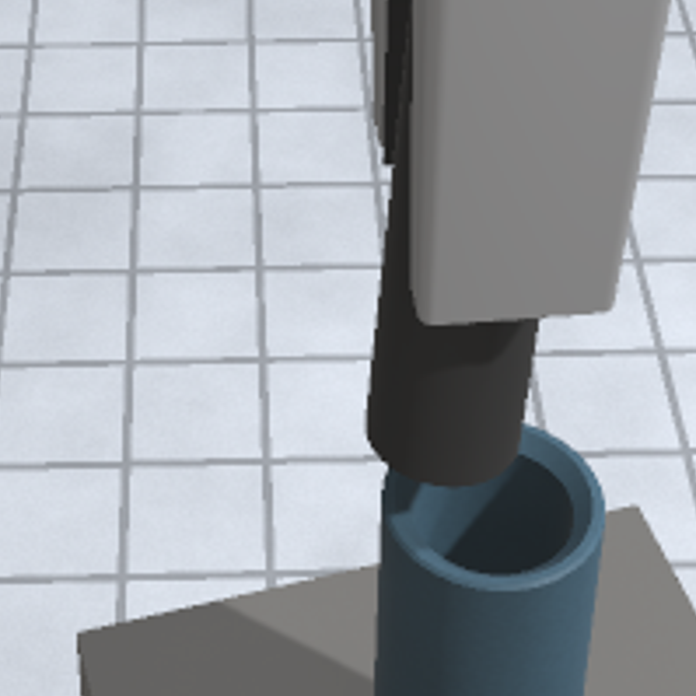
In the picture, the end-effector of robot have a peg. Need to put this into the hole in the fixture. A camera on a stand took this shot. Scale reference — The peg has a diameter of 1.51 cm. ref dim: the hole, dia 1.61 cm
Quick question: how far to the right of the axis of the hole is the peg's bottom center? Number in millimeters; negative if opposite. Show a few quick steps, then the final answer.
Bottom at [442, 430], hole at [493, 497]
Gap along the axis ≈ 8.0 mm
Pushed straight in, it lands at [439, 487]
Its miss has a component of 54.9 px to the left
Scale that way ≈ 10.23 px/mm
Offset = 54.9 / 10.23 = 5.4 mm
Final answer: -5.4
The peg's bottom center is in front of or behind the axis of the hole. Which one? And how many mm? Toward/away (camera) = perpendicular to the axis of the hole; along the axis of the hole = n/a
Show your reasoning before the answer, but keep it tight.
Bottom at [442, 430], hole at [493, 497]
Gap along the axis ≈ 8.0 mm
Pushed straight in, it lands at [439, 487]
Its miss has a component of 5.2 px away from the viewer
Scale that way ≈ 7.81 px/mm
Offset = 5.2 / 7.81 = 0.7 mm
Final answer: 0.7 mm behind
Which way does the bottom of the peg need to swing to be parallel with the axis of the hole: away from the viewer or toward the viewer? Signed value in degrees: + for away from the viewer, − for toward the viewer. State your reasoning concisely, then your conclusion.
Bottom at [442, 430]
10 mm back along its center line: [452, 351]
If it were straight, that would be at [446, 355]
The difference has a component of 5.0 px away from the viewer
At about 7.6 px/mm, that's 5.0 / 7.6 = 0.7 mm
Its upper end leans asin(0.7 / 10) = 4° that way, so its bottom points toward the viewer
Final answer: 4
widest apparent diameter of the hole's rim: 164 px
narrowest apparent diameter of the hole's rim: 124 px
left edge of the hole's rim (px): [411, 489]
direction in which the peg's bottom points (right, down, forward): [-0.05, 0.86, 0.50]
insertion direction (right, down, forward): [0.01, 0.83, 0.55]
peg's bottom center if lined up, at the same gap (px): [497, 441]
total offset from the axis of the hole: 5.4 mm
